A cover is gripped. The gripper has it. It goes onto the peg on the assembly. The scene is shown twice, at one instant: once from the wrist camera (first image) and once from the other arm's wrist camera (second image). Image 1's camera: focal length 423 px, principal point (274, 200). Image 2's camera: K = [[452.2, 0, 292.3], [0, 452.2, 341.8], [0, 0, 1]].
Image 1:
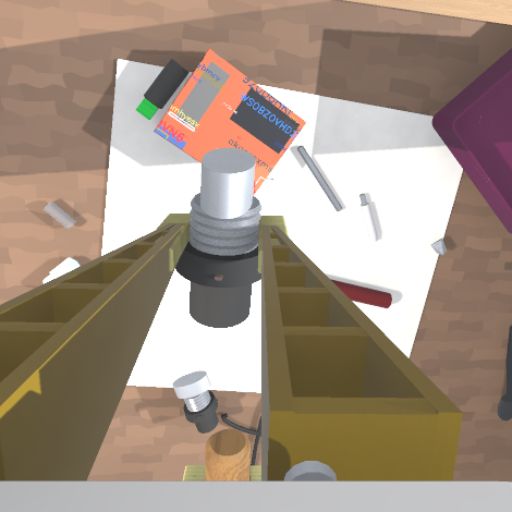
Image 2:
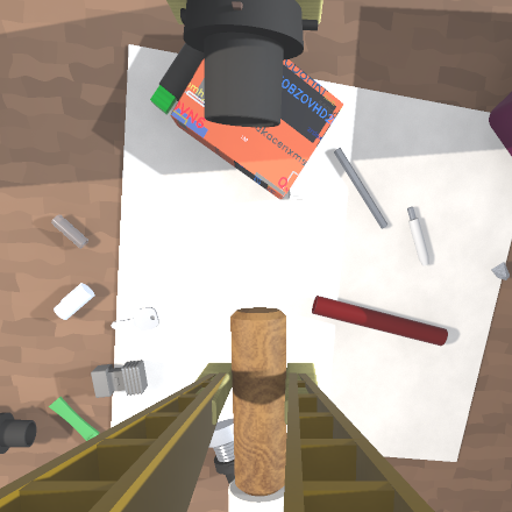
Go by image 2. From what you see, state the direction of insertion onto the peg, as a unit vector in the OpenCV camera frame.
[0.00, 0.98, 0.20]

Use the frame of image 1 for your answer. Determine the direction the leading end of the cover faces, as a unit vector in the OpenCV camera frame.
[-0.10, 0.94, 0.33]

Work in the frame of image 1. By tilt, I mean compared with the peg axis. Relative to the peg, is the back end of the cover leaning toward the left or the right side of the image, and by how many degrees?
Toward the right side, 3 degrees

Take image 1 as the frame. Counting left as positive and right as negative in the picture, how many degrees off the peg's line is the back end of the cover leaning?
-3°

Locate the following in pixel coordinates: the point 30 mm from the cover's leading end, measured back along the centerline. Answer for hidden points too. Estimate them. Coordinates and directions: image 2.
(245, 7)

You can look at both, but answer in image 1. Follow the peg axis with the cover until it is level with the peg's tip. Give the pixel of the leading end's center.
(218, 439)

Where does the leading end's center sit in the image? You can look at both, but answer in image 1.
(219, 310)

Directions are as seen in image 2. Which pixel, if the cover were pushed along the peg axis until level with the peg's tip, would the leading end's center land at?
(246, 309)

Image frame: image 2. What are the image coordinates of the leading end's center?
(242, 122)

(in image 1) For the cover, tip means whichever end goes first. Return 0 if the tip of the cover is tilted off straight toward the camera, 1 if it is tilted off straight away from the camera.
1

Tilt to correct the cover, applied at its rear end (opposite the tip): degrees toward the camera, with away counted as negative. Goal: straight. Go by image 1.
-7°

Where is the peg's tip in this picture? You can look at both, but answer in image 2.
(258, 310)

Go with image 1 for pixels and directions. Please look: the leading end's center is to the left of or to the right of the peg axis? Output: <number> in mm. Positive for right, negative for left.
-3.9

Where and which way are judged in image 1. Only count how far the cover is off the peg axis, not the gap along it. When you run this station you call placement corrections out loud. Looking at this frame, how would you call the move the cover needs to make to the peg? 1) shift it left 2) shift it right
2

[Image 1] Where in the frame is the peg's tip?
(228, 441)

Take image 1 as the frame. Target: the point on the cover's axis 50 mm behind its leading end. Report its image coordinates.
(227, 187)

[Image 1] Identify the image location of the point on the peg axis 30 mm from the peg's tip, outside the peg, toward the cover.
(229, 377)

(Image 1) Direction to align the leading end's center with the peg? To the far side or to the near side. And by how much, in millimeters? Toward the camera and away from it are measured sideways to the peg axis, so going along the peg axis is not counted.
near side, 1.7 mm

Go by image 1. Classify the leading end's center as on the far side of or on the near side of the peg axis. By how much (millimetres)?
far side, 1.7 mm

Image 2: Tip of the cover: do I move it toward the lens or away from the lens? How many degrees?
Toward the lens, 7°

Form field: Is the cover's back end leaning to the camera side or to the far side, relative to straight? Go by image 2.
The back end leans 7° to the camera side.
